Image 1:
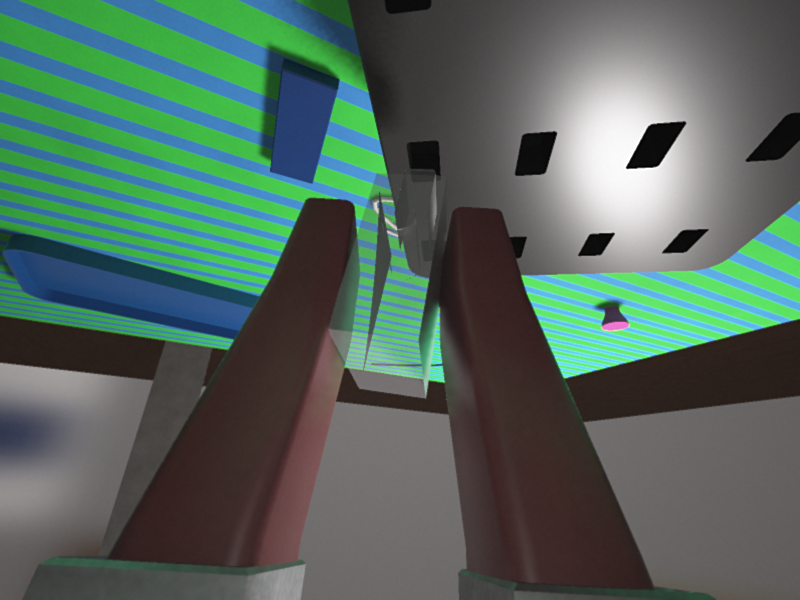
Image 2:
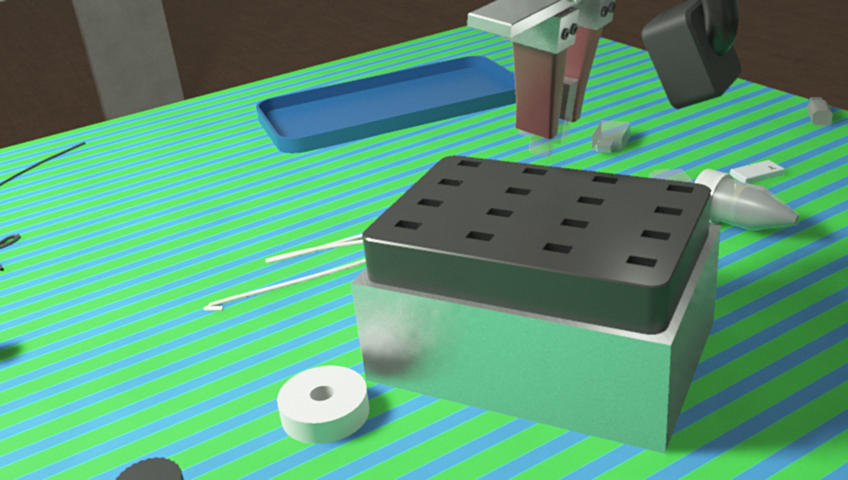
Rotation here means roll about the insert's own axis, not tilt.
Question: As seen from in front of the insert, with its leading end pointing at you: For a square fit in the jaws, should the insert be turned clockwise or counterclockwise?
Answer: counterclockwise
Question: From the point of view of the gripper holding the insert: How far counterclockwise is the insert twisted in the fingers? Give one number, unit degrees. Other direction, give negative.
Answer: 8
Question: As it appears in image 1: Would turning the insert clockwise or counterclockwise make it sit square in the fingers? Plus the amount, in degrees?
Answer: clockwise, 8°
